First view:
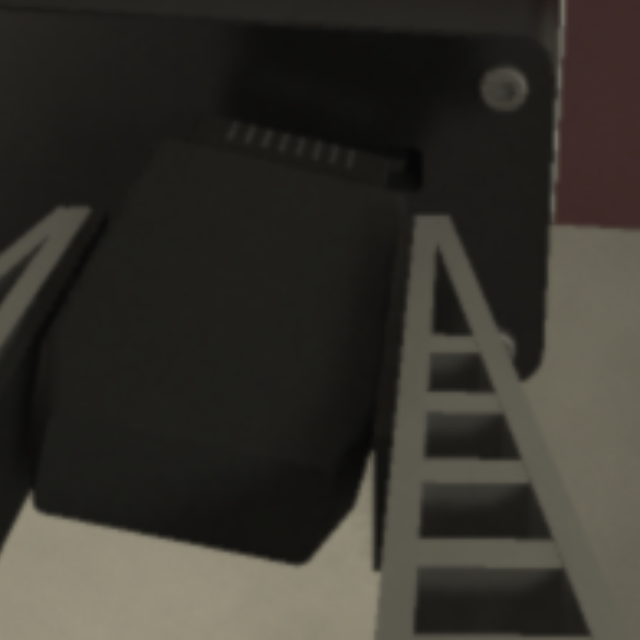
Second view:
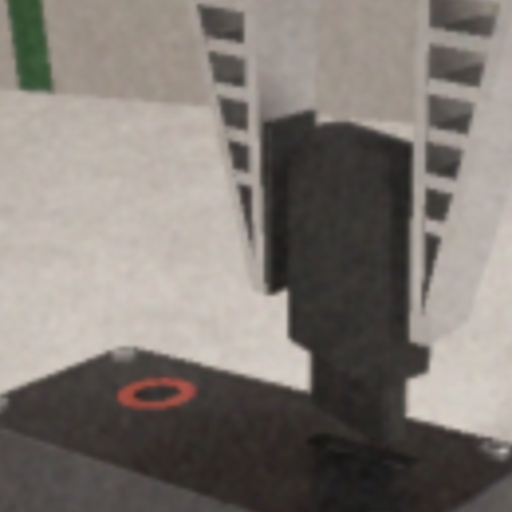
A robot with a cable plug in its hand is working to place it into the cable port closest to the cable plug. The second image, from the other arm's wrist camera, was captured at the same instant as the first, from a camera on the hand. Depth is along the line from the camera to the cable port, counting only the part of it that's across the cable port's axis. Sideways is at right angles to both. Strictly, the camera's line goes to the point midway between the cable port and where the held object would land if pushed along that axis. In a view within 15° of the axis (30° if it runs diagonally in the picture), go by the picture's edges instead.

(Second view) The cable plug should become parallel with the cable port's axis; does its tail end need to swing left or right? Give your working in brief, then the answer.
Tip at (355, 420)
30 mm back along its center line: (360, 239)
If it were straight, that would be at (348, 235)
The difference has a component of 11.3 px right
At about 6.74 px/mm, that's 11.3 / 6.74 = 1.7 mm
Its tail end leans asin(1.7 / 30) = 3° that way, so its tip points left
Answer: left
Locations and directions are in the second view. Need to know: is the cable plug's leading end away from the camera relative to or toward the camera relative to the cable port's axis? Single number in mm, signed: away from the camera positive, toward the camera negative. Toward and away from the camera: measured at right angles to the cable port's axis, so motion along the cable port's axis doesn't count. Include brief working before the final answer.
The second view: tip at (355, 420), cable port at (361, 450)
The first view: tip at (290, 154), cable port at (327, 164)
Let g be the gap along the axis, d the offset away from the second view's camera, and s the offset to the right in the second view
s ≈ -0.7 mm
In the second view it looks 4.8 mm out along the axis: 0.91 g + 0.41 d = 4.8
In the first view it looks -3.8 mm across the axis (right is positive): -0.87 d + 0.5 s = -3.8
Solving: g = 3.5 mm, d = 4.0 mm
Answer: 4.0
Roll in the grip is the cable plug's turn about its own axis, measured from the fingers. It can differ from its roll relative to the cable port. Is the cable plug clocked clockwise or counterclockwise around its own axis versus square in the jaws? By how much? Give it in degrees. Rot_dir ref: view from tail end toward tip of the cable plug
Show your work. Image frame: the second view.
Across its tip, its midline runs from (344, 424) to (366, 416)
Square in the fingers, that would run from (346, 425) to (364, 415)
So it's rolled about 14° clockwise
Answer: clockwise, 14 degrees
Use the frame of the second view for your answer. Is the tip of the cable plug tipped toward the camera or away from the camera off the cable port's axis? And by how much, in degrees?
away, 4 degrees
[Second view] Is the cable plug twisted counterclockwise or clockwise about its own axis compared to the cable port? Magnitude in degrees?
clockwise, 14 degrees
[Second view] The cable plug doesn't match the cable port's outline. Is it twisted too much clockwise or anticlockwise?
clockwise
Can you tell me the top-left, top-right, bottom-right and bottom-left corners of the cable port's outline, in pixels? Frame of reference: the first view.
(231, 135), (424, 148), (423, 192), (232, 180)
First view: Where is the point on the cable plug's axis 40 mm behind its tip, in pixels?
(201, 433)
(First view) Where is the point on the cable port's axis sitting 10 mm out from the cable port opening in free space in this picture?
(305, 212)
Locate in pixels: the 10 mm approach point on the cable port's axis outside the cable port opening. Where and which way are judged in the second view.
(359, 391)
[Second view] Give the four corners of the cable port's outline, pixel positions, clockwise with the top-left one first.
(300, 442), (320, 431), (424, 459), (404, 471)
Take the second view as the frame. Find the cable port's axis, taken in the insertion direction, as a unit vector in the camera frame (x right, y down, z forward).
[0.03, 0.90, 0.43]
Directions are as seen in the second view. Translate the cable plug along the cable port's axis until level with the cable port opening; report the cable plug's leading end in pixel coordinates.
(356, 440)
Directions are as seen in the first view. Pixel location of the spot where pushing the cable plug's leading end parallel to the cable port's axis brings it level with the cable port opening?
(298, 139)
